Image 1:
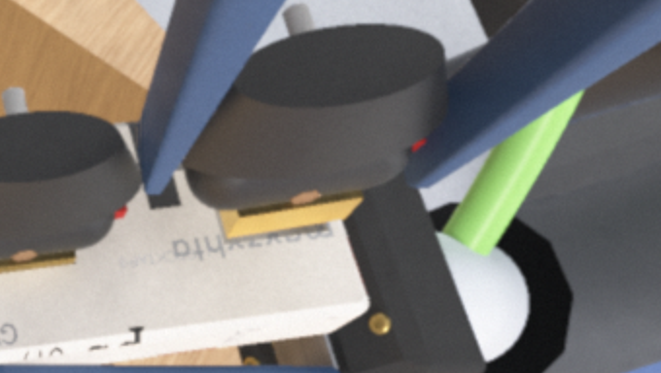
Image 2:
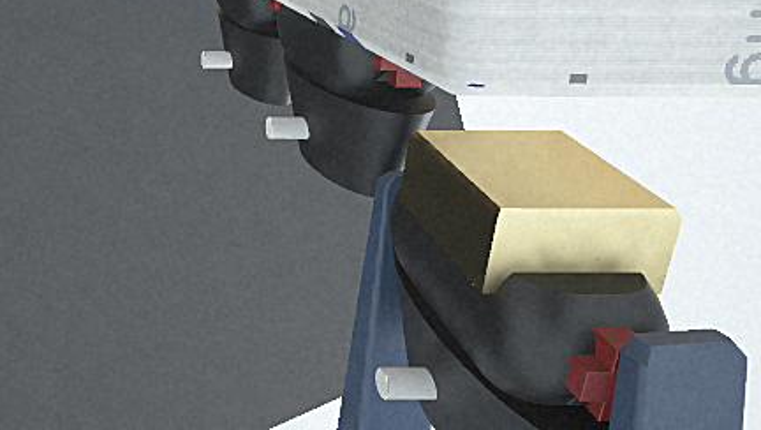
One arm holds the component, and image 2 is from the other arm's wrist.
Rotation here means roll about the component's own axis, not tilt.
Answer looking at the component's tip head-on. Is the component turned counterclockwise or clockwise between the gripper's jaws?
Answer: Clockwise

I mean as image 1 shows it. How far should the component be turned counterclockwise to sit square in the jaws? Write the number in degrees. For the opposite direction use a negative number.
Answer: -6

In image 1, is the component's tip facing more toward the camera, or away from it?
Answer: Away

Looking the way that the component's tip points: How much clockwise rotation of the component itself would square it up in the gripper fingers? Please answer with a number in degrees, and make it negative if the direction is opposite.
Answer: +6
